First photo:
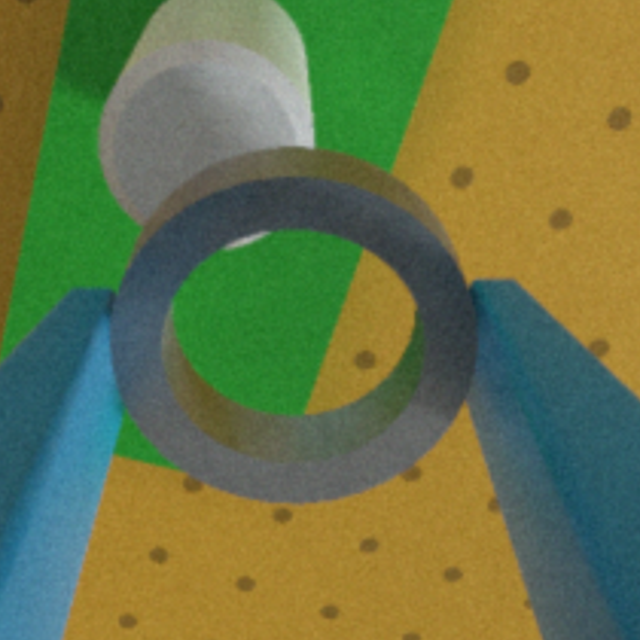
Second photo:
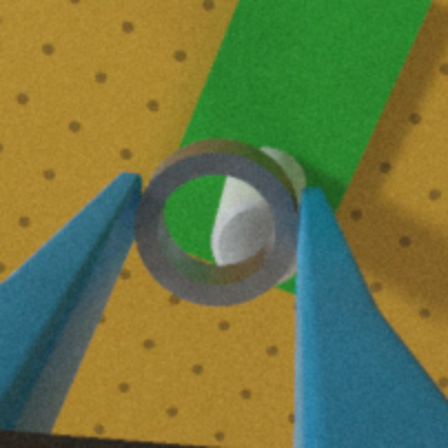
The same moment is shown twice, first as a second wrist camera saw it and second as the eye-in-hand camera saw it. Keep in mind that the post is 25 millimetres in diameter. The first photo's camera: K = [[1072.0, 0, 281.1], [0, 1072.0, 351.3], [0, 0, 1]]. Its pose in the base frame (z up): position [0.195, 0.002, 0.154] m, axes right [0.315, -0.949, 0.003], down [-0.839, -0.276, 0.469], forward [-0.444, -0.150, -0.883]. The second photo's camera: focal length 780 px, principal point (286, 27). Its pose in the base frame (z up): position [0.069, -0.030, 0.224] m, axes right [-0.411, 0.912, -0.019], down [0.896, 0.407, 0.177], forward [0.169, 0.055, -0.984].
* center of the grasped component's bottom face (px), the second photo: (220, 212)
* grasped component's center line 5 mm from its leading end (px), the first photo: (293, 331)
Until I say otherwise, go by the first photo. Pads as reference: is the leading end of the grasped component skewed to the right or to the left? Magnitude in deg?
right, 1°
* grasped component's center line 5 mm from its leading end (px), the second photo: (218, 221)
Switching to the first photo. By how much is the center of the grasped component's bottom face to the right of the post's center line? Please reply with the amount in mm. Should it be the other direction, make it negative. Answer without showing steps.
+10.9
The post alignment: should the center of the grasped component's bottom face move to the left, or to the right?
left
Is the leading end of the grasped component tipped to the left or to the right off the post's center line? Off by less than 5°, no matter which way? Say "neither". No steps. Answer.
neither
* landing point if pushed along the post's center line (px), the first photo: (292, 265)
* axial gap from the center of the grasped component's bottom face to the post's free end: 12.5 mm
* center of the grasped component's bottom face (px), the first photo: (293, 311)
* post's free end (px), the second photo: (259, 246)
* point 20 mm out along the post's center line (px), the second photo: (254, 285)
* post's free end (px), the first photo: (205, 155)
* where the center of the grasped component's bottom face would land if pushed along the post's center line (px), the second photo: (225, 192)
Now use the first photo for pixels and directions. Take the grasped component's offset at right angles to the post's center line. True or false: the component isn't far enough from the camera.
False
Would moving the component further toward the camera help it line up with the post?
Yes
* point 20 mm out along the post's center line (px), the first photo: (193, 217)
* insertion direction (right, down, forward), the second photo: [0.02, -0.18, 0.98]
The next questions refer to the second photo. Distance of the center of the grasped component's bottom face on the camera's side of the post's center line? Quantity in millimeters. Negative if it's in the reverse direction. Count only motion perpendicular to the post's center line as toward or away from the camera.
+13.0
